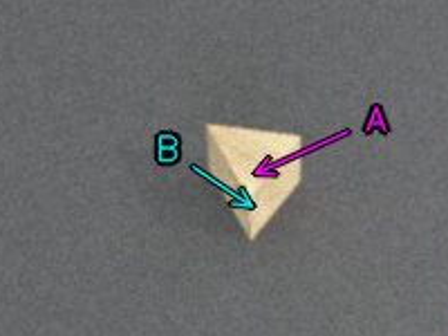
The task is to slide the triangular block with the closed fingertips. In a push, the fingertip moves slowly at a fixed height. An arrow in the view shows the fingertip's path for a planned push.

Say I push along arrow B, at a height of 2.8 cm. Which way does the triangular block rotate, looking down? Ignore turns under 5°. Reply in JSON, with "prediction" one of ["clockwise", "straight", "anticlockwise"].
{"prediction": "anticlockwise"}
